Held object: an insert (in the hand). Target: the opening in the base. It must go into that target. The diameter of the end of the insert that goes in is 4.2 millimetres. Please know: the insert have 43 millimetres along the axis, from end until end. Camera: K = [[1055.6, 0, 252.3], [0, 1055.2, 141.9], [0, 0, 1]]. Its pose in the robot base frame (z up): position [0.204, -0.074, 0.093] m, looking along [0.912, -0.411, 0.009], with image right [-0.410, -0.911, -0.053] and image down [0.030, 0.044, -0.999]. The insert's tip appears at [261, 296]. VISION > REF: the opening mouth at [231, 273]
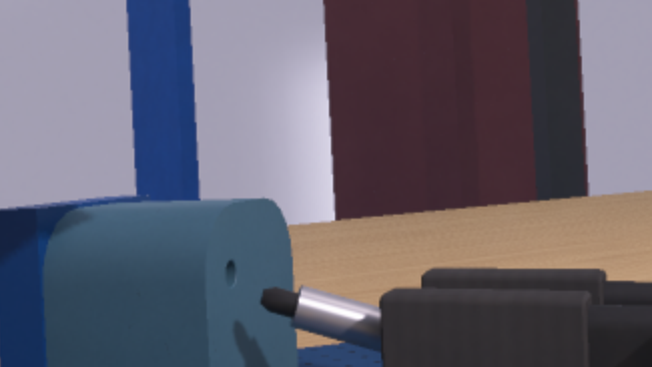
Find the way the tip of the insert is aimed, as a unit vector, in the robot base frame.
[0.38, 0.87, 0.32]
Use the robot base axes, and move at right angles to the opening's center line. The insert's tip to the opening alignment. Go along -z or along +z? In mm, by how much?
3.1 mm +z
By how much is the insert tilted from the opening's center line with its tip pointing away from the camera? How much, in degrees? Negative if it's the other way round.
-26
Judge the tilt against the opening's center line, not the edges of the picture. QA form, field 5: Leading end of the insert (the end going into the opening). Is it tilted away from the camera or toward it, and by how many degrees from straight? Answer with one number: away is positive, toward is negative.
-26°
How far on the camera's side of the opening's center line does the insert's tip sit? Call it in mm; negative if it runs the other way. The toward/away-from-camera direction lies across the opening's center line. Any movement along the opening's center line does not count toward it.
3.6
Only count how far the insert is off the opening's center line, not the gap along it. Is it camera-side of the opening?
Yes.
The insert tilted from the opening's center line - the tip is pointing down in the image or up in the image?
up
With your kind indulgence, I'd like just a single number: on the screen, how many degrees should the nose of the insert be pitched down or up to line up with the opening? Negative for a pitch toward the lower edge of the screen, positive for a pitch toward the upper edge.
-16°
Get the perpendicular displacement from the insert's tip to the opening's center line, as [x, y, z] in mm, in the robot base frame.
[2.7, -3.0, 3.1]
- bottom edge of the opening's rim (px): [231, 287]
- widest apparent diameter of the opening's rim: 27 px
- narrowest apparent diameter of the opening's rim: 11 px
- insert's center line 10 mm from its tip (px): [321, 313]
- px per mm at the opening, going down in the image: 6.0
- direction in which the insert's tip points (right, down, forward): [-0.96, -0.27, -0.01]
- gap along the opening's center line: 7.1 mm
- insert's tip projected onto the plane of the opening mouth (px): [221, 296]
